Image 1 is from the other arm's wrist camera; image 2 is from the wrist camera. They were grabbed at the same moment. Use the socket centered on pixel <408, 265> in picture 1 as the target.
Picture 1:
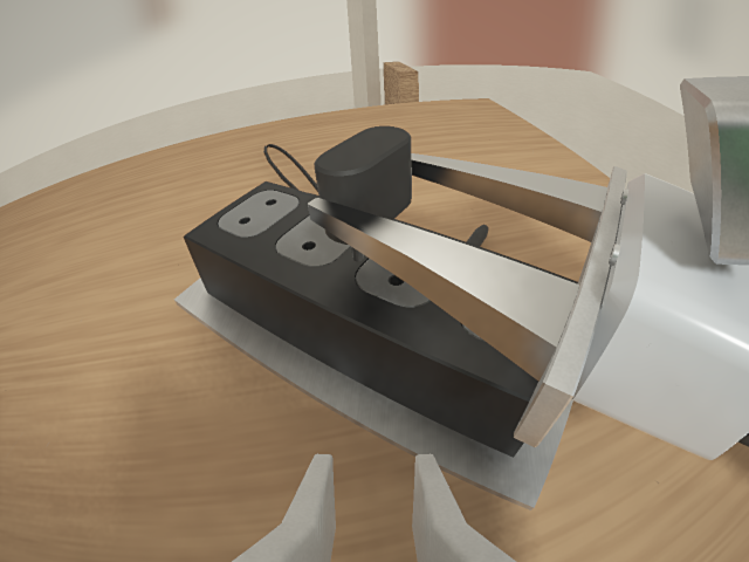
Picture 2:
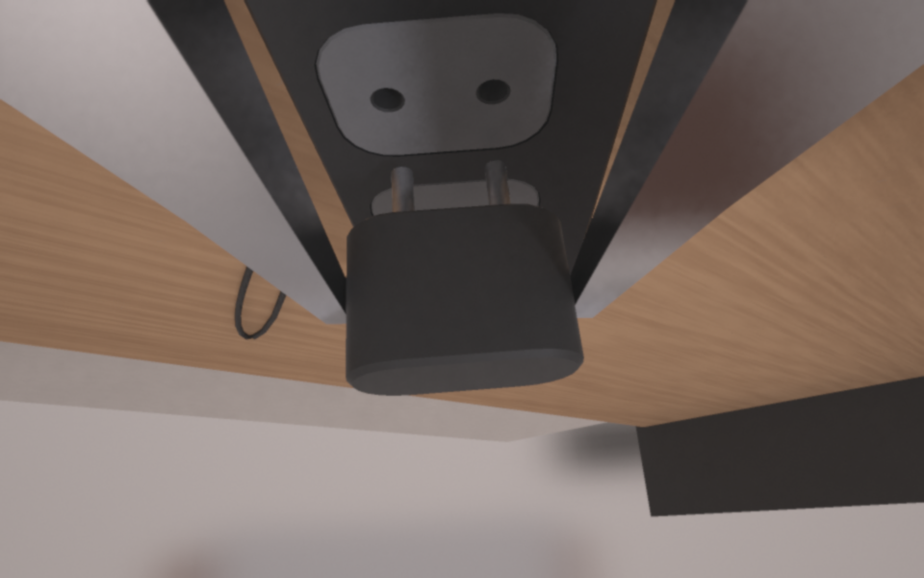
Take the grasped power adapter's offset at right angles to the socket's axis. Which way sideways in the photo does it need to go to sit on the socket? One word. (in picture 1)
right

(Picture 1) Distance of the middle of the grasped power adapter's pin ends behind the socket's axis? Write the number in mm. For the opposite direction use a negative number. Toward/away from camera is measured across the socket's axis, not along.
8.7

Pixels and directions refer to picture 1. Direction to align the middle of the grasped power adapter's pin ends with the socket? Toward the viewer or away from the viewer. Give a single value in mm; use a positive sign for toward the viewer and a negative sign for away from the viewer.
8.7

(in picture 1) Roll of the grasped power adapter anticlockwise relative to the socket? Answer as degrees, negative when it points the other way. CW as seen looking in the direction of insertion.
-3.2

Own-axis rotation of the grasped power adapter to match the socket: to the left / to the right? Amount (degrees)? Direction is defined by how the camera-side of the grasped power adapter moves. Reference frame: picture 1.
Right, 3.2 deg

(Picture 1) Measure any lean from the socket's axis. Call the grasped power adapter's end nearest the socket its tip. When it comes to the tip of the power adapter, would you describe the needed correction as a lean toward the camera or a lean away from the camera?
Toward

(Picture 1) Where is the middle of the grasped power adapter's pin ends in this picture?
(372, 245)

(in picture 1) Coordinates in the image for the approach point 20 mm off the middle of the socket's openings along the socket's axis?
(409, 223)

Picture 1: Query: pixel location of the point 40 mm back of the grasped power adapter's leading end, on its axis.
(365, 155)

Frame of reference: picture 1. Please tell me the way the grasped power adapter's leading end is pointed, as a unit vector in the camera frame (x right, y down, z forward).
[0.06, 0.72, 0.69]

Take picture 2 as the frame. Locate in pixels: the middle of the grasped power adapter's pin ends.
(448, 168)

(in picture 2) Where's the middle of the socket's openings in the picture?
(440, 96)

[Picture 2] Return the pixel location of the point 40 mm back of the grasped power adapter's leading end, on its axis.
(464, 356)

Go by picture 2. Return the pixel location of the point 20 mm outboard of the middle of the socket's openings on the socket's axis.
(443, 190)

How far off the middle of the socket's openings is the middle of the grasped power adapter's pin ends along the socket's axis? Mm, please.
3.7 mm

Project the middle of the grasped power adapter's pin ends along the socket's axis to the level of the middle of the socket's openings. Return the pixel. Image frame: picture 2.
(447, 153)

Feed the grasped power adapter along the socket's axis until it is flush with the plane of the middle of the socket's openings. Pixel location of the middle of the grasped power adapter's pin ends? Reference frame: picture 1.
(373, 252)
